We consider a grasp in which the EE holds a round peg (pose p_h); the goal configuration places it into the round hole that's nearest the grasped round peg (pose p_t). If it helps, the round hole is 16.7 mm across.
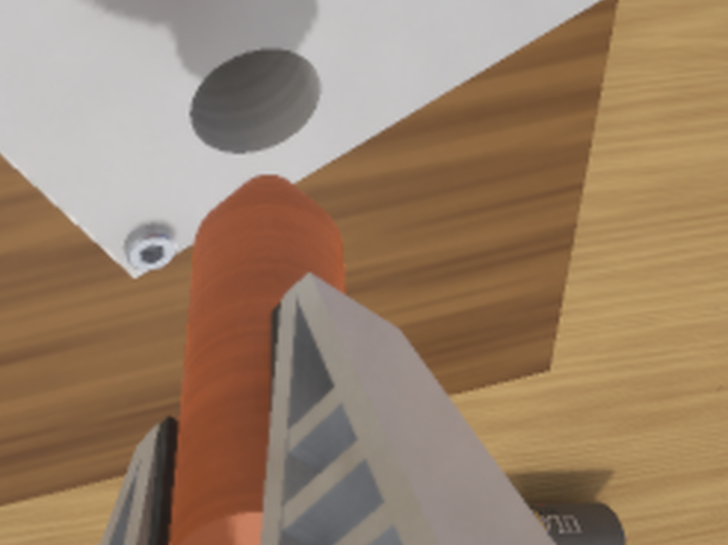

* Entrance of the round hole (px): (255, 102)
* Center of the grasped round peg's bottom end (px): (268, 201)
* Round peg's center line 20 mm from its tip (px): (267, 308)
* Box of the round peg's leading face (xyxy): [236, 174, 300, 228]
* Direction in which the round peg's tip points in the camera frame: [0.07, -0.57, 0.81]
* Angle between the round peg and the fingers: 0°
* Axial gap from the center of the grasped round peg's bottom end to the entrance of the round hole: 16 mm
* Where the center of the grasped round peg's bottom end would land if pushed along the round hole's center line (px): (232, 113)
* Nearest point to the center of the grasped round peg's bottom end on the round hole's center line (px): (293, 190)
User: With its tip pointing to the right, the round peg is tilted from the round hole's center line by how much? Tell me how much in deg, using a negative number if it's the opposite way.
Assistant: +12
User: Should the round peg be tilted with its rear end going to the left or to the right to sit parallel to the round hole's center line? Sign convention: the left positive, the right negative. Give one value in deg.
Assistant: -12
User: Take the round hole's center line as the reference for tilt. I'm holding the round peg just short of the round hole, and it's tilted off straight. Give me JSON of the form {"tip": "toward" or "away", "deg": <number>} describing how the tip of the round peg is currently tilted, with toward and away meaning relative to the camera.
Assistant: {"tip": "away", "deg": 16}
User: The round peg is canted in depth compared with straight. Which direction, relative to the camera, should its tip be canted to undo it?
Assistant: Toward the camera
